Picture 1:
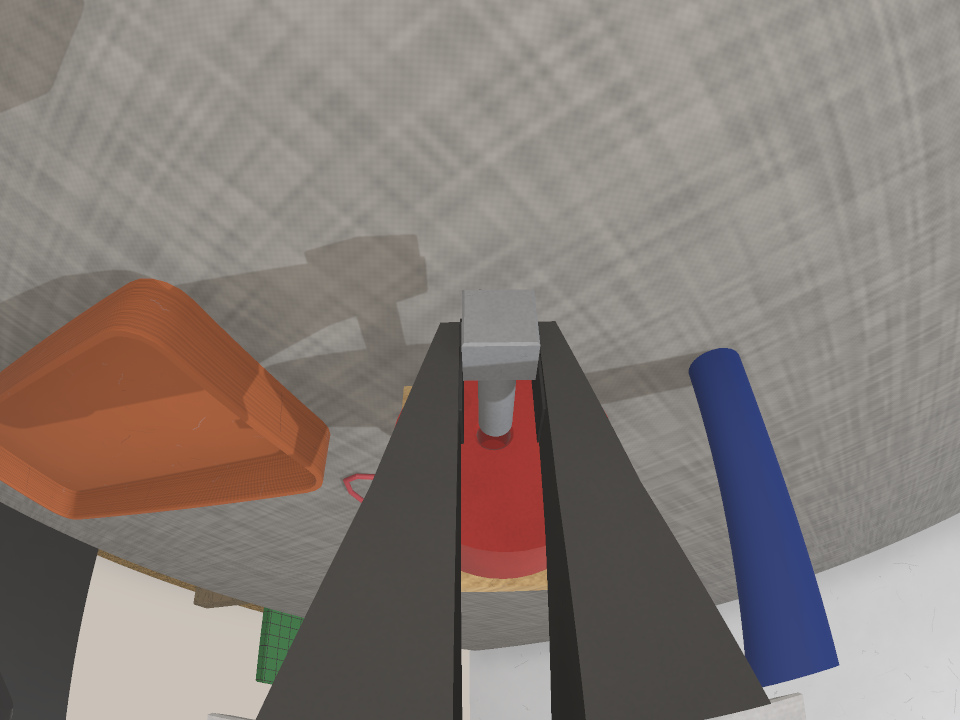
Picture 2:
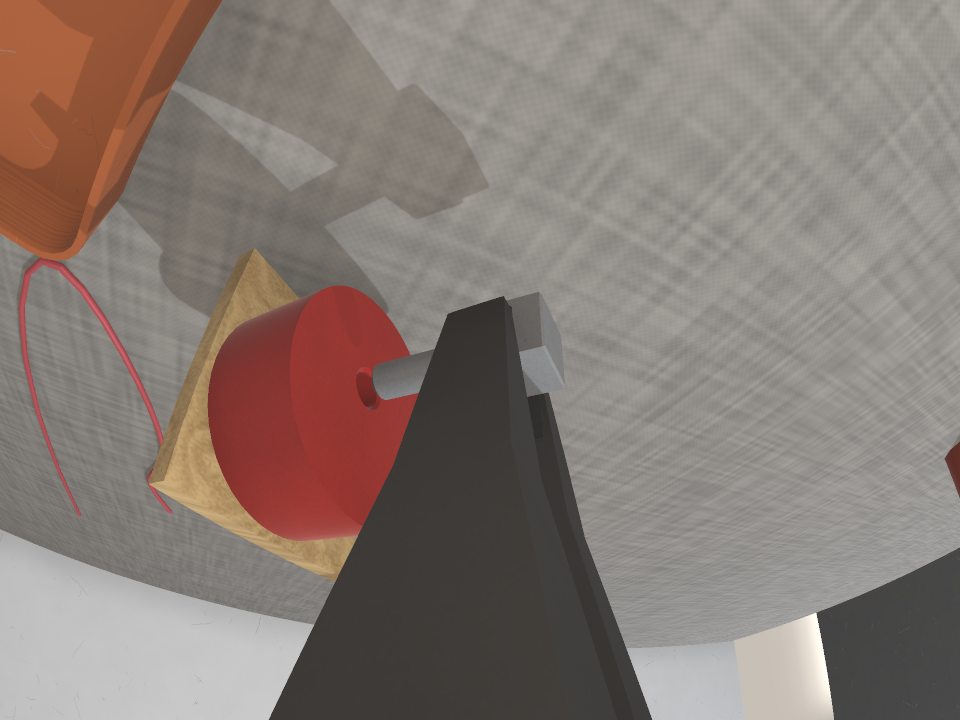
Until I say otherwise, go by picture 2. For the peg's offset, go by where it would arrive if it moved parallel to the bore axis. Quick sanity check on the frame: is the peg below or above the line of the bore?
Above
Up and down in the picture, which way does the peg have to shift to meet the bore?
Down
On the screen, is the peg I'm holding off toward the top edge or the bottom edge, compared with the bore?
top
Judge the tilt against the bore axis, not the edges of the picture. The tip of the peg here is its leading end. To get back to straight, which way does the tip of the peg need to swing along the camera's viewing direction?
Toward the camera
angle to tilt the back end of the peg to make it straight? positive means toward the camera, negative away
-2°
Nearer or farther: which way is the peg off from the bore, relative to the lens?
Farther
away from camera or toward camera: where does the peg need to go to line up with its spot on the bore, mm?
toward camera, 1 mm
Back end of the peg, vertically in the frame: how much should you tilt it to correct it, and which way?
2°, up
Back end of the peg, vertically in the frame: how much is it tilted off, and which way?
2°, down
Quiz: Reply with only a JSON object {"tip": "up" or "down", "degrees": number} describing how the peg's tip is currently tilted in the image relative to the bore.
{"tip": "up", "degrees": 2}
